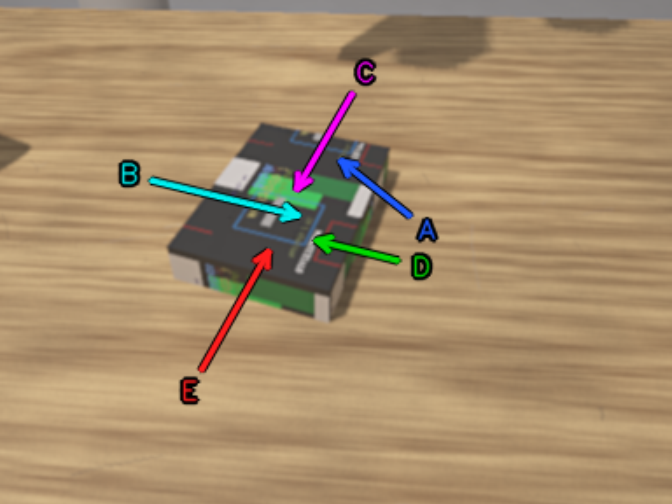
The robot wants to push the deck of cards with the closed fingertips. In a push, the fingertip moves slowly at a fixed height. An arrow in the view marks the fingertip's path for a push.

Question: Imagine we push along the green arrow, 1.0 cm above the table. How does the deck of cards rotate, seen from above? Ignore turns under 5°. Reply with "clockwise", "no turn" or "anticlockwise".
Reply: clockwise
